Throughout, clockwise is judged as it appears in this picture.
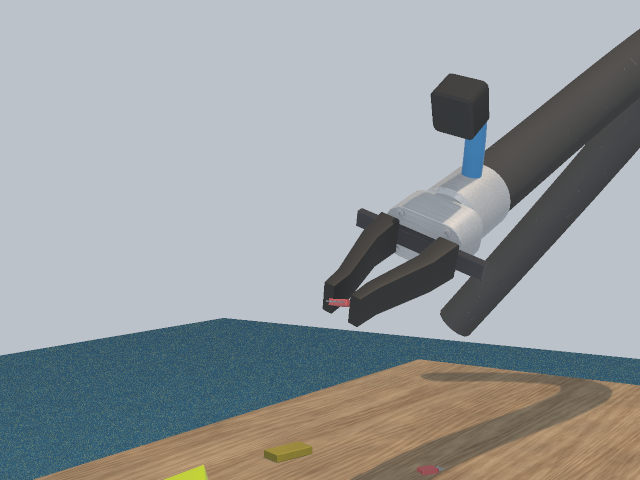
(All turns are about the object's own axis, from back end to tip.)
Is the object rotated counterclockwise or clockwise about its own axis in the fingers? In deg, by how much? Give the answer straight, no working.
counterclockwise, 21.8 degrees
